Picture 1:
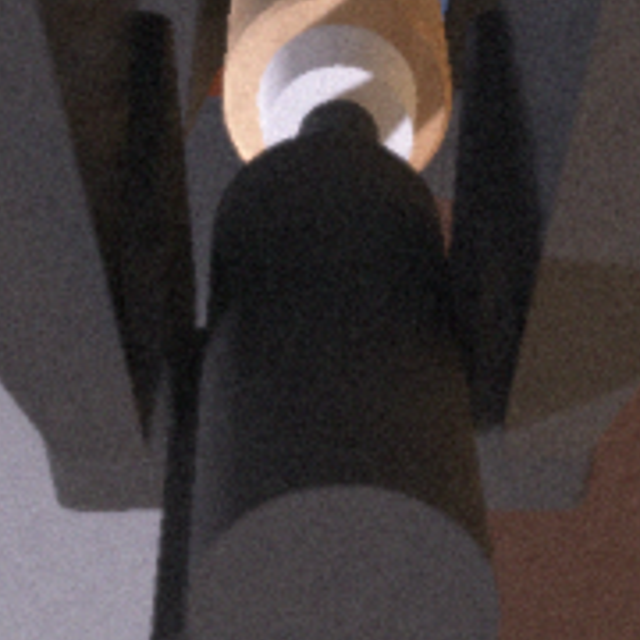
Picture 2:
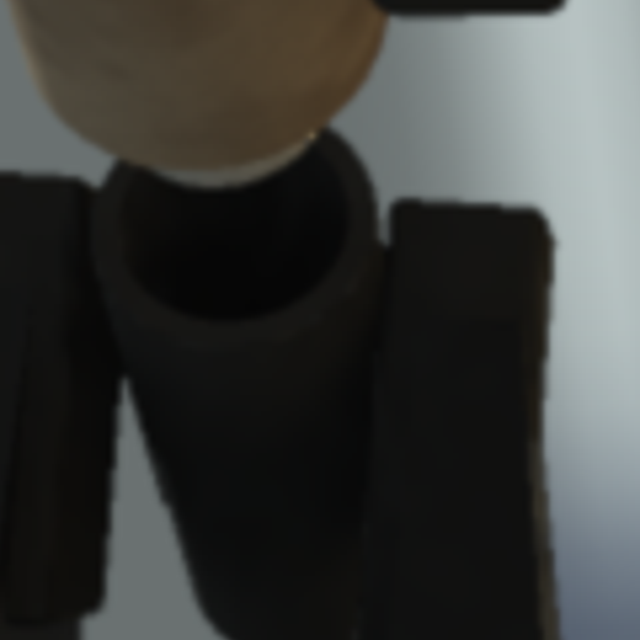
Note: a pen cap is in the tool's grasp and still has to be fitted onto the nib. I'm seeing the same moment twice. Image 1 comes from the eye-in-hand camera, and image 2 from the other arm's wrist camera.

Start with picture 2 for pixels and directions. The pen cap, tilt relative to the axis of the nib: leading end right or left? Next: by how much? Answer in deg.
0 degrees
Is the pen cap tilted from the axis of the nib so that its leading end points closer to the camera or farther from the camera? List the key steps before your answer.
Leading end at (233, 219)
30 mm back along its center line: (280, 443)
If it were straight, that would be at (276, 431)
The difference has a component of 13.0 px closer to the camera
At about 13.42 px/mm, that's 13.0 / 13.42 = 1.0 mm
Its rear end leans asin(1.0 / 30) = 2° that way, so its leading end points farther from the camera
Final answer: Farther
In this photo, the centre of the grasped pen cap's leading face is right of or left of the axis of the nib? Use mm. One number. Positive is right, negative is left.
-0.7
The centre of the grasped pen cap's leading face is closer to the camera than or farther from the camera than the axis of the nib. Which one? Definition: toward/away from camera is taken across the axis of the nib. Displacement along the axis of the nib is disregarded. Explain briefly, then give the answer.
Picture 2: leading end at (233, 219), nib at (228, 134)
Picture 1: leading end at (327, 241), nib at (339, 163)
Let g be the gap along the axis, d the offset away from picture 2's camera, and s the offset to the right in picture 2
s ≈ -0.7 mm
In picture 2 it looks 5.0 mm out along the axis: 0.51 g - 0.86 d = 5.0
In picture 1 it looks 5.6 mm out along the axis: 0.41 g + 0.87 d + 0.29 s = 5.6
Solving: g = 11.7 mm, d = 1.1 mm
Final answer: Farther
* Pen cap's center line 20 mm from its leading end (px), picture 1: (332, 369)
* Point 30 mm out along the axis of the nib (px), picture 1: (343, 352)
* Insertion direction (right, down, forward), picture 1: [-0.02, -0.62, 0.78]
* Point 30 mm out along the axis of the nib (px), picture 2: (274, 369)
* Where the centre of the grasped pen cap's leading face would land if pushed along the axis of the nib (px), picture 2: (212, 119)
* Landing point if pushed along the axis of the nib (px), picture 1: (326, 174)
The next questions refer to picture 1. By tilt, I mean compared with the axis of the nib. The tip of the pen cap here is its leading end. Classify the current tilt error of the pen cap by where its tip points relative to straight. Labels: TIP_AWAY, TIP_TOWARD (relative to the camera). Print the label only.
TIP_AWAY
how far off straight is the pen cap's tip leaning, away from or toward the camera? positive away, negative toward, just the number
+2°
